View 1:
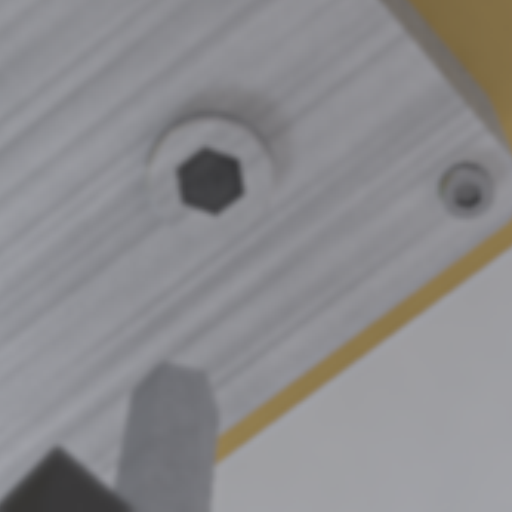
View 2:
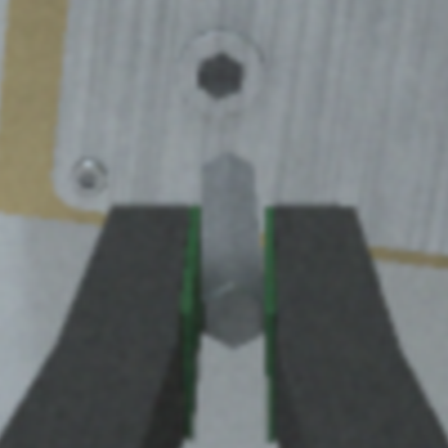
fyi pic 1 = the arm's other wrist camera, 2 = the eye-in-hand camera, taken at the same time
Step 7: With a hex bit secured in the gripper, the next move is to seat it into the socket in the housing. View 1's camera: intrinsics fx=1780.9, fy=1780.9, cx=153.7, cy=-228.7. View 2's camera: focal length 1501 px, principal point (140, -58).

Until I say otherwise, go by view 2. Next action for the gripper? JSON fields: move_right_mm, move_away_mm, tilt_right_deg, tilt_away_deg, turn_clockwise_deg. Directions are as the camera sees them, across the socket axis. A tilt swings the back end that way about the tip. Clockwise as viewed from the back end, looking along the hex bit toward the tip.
{"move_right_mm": -1.4, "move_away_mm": 1.8, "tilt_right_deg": -1, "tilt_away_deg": 3, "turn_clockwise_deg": 8}

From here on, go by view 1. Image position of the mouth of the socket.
(210, 181)

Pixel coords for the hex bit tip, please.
(176, 398)

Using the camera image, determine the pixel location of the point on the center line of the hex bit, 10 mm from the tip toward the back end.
(165, 472)

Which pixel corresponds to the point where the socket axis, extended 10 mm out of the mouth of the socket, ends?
(209, 223)

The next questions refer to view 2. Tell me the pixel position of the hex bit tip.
(228, 177)

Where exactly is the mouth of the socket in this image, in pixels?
(220, 76)

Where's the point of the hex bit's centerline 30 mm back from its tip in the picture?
(232, 287)

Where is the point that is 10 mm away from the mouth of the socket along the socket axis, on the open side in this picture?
(219, 100)

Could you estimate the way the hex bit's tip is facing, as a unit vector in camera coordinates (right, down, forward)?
[0.04, -0.20, 0.98]

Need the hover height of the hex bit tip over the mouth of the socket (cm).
4.1 cm

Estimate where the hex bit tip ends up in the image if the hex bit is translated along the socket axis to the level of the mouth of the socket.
(230, 64)

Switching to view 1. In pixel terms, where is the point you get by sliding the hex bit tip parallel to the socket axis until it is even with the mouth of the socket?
(187, 183)

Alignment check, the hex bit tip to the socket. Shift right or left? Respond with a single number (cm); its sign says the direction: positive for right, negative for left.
0.2
